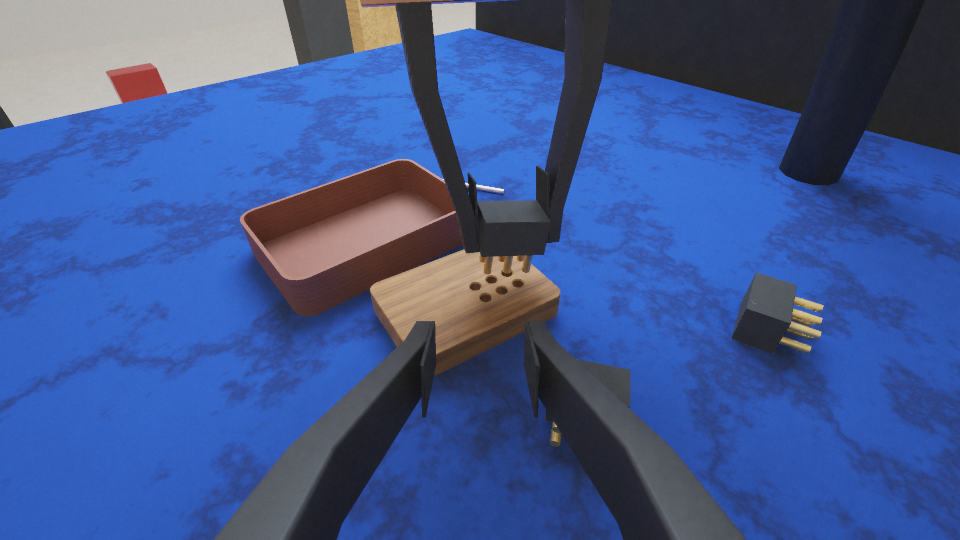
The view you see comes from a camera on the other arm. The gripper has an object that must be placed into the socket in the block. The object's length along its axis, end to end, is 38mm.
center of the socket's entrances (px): (496, 284)
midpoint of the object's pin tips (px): (504, 265)
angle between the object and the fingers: 13°
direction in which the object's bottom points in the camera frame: [-0.10, 0.81, 0.58]
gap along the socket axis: 13.0 mm
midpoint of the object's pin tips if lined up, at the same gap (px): (497, 268)
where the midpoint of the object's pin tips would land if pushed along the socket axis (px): (503, 281)
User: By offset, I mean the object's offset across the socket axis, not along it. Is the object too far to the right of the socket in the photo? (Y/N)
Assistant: Y
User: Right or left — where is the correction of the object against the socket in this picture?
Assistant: Left
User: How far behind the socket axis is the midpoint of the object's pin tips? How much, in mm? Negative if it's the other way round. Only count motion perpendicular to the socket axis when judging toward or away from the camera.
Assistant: 3.0
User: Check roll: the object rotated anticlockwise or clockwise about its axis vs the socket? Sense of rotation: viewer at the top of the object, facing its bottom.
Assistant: clockwise
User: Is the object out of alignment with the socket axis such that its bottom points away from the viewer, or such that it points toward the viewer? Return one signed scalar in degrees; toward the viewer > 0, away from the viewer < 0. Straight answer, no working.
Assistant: 4
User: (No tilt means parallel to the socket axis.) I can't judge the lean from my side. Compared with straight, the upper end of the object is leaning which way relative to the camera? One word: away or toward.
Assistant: away
